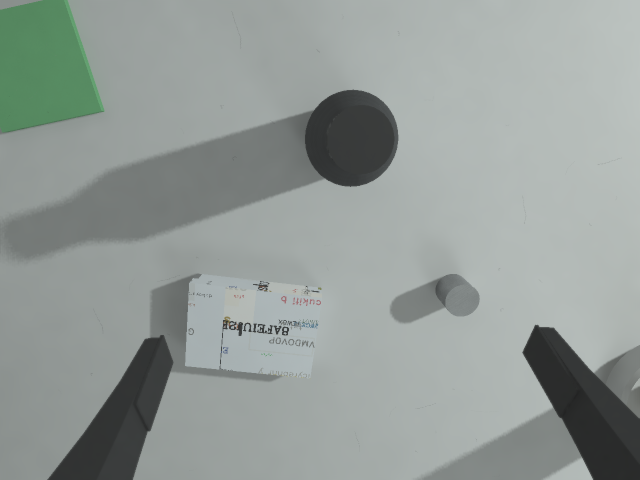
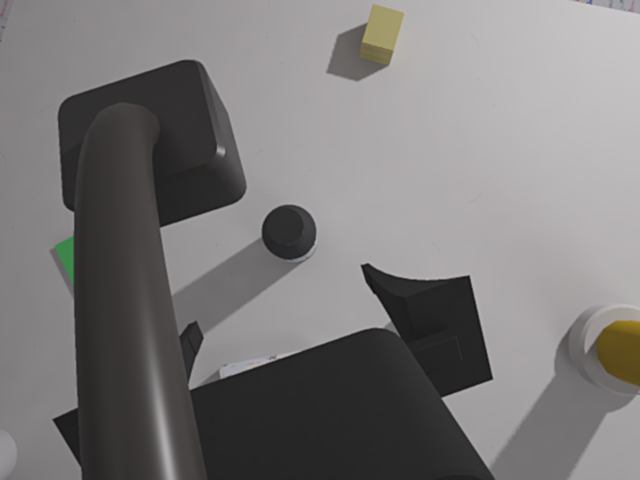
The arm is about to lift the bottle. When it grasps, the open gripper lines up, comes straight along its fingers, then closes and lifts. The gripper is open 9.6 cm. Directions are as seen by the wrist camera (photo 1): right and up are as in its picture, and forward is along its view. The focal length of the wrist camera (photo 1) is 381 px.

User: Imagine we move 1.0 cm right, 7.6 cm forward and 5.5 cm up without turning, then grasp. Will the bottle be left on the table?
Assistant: Yes.
